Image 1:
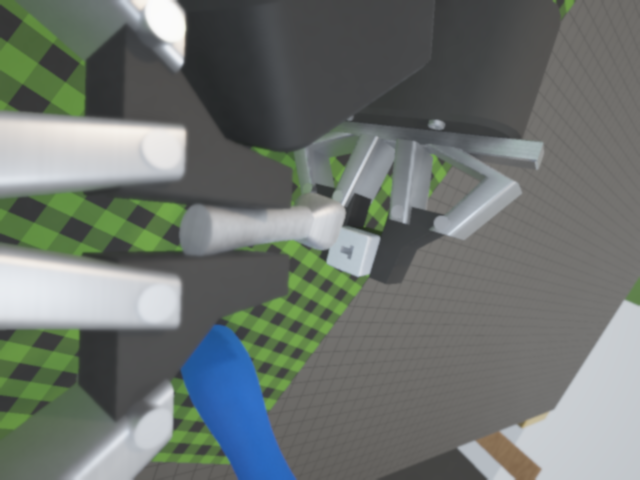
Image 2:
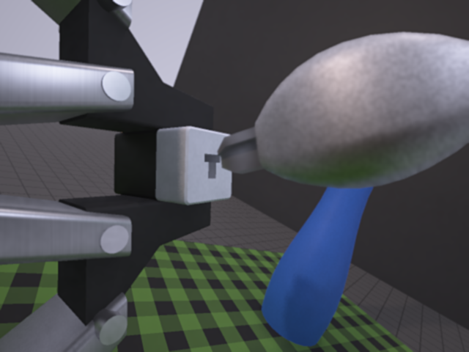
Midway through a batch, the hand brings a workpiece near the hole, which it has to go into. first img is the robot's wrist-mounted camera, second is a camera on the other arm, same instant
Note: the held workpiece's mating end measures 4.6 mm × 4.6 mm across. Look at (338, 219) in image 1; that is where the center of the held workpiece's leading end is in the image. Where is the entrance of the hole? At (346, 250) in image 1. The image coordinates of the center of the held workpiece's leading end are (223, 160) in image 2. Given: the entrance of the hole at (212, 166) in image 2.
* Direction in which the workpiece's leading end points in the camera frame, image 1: [0.39, -0.09, 0.92]
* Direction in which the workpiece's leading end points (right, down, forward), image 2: [-0.81, 0.18, 0.56]
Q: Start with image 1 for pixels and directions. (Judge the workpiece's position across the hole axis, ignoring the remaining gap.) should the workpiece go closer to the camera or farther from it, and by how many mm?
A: farther from the camera, 4.1 mm
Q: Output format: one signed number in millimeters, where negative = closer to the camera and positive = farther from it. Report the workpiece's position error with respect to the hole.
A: -4.1
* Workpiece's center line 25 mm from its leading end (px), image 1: (304, 222)
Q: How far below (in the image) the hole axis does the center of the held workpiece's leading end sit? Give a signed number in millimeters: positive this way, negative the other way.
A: -10.5
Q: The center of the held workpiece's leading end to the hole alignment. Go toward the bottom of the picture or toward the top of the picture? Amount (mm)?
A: Down, 10.5 mm
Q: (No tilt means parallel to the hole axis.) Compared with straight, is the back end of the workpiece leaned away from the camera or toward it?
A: Toward the camera
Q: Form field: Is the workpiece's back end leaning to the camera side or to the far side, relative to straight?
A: The back end leans 12° to the camera side.
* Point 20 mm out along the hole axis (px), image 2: (309, 169)
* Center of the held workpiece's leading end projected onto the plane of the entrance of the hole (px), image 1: (356, 220)
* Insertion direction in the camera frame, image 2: [-0.82, -0.04, 0.57]
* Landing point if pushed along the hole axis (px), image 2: (169, 159)
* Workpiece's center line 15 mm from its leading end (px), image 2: (331, 130)
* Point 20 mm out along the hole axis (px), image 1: (312, 253)
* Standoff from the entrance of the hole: 11.4 mm
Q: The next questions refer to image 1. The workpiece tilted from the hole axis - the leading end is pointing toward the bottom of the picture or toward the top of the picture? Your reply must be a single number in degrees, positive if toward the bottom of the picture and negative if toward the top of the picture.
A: -4
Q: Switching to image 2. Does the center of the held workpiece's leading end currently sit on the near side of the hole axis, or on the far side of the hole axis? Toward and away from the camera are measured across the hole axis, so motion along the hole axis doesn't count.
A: Near side
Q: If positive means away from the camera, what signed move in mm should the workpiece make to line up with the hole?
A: +11.2 mm
